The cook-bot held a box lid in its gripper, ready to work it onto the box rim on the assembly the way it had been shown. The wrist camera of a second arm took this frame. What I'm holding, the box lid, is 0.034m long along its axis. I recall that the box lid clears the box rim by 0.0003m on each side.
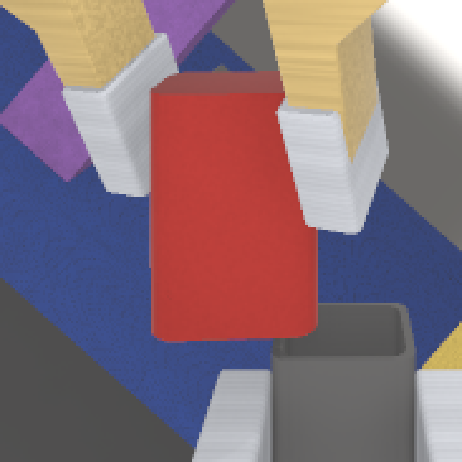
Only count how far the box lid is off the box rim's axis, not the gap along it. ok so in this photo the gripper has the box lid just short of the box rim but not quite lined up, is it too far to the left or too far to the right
too far to the left
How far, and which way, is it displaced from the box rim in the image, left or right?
16 mm left
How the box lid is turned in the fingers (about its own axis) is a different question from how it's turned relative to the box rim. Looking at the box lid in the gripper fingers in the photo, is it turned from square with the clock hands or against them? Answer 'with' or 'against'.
against
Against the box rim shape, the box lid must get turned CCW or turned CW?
CW
